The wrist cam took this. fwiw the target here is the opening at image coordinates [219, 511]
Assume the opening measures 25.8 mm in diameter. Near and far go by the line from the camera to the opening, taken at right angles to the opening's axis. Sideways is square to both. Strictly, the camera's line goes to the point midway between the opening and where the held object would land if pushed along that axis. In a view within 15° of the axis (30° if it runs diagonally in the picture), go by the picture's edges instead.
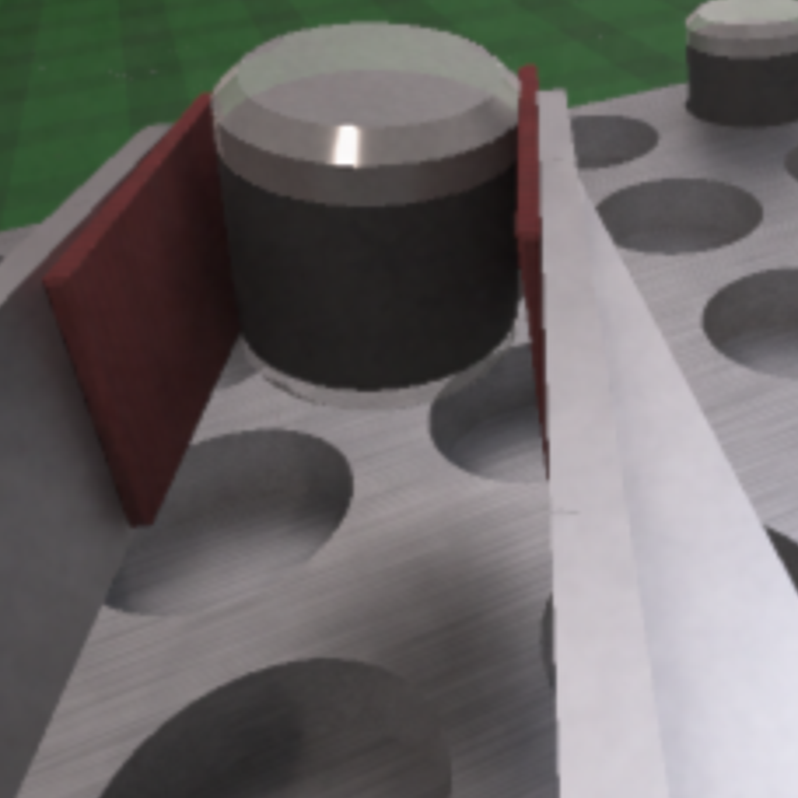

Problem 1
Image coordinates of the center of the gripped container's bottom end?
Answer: (384, 336)
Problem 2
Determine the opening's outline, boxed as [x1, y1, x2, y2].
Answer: [76, 429, 353, 615]
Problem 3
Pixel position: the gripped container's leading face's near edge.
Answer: (409, 407)
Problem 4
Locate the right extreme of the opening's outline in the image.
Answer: (351, 470)
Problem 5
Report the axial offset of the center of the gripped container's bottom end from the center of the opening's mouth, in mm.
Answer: 17.7 mm
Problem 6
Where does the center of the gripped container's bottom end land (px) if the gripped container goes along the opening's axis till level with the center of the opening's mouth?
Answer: (413, 486)
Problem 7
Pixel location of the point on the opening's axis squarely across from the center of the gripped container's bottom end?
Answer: (173, 361)
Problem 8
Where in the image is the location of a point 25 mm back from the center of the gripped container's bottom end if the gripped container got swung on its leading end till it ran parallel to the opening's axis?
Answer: (334, 78)
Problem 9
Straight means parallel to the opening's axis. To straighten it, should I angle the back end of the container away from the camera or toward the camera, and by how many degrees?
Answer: Away from the camera, 8 degrees
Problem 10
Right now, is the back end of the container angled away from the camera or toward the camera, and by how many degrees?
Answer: Toward the camera, 8 degrees
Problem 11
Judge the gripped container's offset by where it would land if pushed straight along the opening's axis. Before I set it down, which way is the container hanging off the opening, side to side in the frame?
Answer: Right
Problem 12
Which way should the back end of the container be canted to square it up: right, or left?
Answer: It should be canted left.
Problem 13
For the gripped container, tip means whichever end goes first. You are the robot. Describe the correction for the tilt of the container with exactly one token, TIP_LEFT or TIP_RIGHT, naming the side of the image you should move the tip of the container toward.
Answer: TIP_RIGHT
